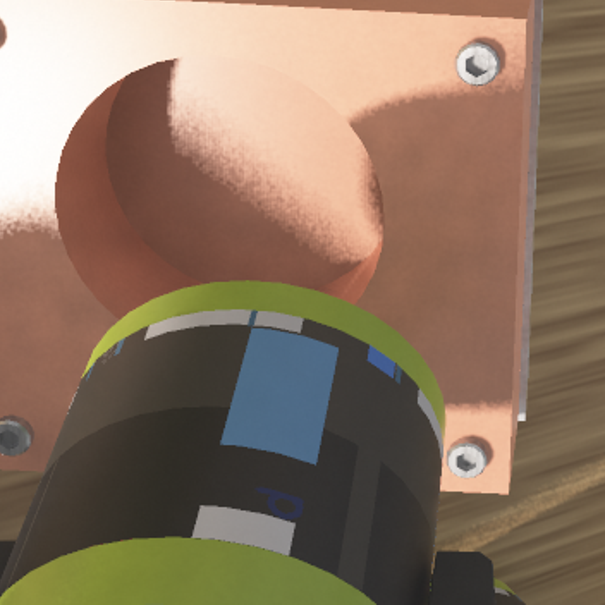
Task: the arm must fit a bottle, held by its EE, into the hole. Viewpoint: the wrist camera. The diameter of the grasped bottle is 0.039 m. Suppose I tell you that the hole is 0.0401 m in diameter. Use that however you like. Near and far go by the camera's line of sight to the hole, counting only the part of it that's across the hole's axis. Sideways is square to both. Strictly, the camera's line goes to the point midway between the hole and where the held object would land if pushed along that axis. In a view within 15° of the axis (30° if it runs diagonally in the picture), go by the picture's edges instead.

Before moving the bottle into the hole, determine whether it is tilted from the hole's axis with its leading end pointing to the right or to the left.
Left
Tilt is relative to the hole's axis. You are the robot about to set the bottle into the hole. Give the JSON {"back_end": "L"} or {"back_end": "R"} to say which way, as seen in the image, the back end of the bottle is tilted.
{"back_end": "R"}
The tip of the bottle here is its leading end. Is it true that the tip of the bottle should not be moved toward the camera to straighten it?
Yes
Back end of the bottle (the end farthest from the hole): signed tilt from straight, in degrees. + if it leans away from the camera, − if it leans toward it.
13°
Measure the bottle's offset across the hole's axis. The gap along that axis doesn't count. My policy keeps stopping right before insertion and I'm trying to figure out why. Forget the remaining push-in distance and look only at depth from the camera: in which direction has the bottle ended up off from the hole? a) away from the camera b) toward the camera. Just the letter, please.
a
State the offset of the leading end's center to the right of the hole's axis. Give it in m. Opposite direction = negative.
+0.016
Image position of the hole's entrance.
x=219, y=212
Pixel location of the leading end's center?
x=269, y=403
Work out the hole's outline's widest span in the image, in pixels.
334
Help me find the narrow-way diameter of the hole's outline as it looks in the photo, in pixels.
296
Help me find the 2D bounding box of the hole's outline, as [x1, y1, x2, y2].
[55, 56, 382, 359]
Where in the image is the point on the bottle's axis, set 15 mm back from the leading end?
x=243, y=512
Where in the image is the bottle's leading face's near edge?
x=338, y=300
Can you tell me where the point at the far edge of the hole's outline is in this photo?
x=151, y=339
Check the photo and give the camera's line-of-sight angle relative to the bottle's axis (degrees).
47
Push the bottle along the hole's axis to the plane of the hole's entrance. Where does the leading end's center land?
x=310, y=311
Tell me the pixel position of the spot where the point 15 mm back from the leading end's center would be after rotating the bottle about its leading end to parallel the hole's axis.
x=234, y=480
